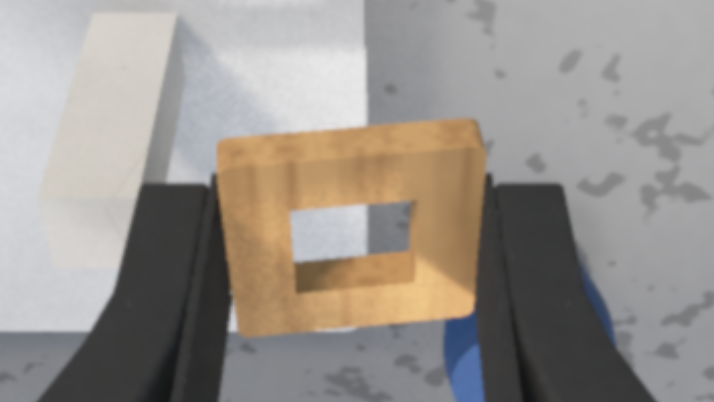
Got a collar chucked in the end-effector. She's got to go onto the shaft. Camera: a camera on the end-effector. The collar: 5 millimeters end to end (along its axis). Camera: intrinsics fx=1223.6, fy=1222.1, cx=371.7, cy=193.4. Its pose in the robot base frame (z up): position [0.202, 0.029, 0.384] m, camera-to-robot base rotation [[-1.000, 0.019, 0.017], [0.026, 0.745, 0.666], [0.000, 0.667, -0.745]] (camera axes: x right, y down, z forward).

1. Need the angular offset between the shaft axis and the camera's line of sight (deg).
45

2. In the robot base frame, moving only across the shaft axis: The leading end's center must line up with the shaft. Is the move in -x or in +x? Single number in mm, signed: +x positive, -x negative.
29

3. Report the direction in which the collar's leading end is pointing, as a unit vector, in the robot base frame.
[0.12, -0.07, -0.99]

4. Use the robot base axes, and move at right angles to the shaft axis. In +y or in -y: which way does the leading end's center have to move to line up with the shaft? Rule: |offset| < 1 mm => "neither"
+y

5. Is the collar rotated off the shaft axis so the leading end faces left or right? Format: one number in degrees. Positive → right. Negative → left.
-7

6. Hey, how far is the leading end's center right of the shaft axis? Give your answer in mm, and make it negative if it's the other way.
27

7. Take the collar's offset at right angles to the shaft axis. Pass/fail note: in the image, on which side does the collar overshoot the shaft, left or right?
Right

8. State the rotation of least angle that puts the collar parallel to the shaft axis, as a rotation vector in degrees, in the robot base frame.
[4, 7, 0]

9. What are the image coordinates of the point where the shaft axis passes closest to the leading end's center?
[90, 250]

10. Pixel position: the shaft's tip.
[94, 234]

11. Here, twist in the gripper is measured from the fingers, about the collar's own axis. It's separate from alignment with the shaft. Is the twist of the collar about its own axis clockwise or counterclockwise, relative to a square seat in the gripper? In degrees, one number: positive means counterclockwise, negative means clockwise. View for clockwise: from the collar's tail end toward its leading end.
0

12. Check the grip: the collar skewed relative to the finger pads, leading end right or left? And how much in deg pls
7° left

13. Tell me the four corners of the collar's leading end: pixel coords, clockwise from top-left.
[214, 136], [479, 114], [465, 284], [236, 306]

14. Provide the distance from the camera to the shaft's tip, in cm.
14.1 cm

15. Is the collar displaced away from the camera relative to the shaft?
No

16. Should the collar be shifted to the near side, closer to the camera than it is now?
No

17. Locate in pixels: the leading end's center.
[350, 216]

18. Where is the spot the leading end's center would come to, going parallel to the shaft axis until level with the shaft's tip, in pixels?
[350, 200]

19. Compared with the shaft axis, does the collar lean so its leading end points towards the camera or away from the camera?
Towards

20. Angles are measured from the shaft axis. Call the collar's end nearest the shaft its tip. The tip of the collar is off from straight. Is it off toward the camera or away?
toward

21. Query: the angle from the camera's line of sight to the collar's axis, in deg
47

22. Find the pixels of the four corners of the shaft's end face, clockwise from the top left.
[36, 197], [137, 197], [149, 268], [54, 268]

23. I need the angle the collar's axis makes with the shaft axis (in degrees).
8
